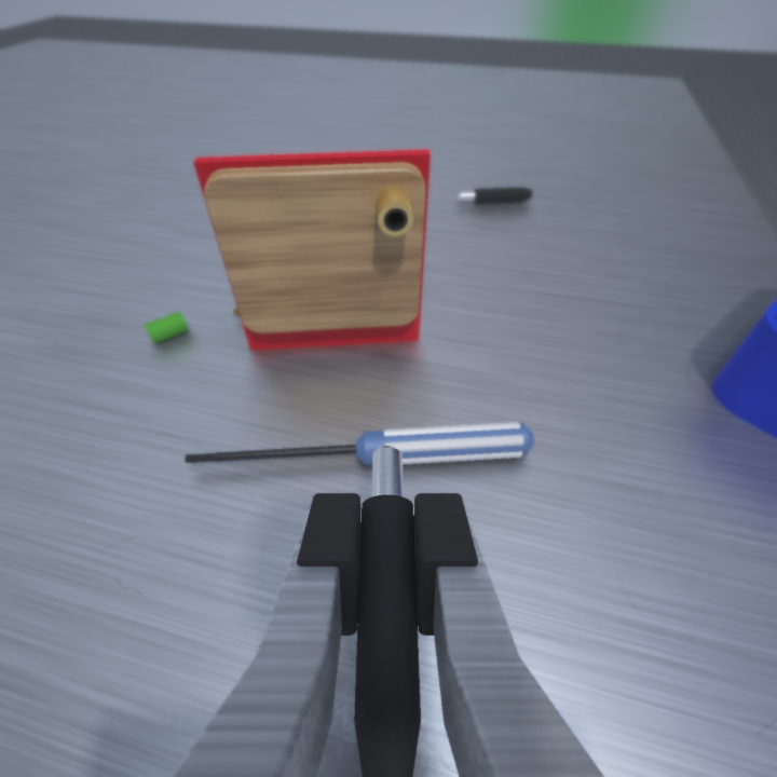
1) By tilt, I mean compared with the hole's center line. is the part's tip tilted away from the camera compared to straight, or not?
no

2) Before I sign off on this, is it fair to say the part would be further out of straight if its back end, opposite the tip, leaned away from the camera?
Yes

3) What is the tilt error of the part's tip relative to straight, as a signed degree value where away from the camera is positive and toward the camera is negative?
-4°

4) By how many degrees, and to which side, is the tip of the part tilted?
5° to the right

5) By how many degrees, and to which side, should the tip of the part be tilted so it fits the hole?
5° to the left

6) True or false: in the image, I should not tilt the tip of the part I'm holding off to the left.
False

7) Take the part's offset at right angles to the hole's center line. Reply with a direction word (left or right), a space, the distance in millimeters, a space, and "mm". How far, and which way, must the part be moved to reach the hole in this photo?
right 9.8 mm

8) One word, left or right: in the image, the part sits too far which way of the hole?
left
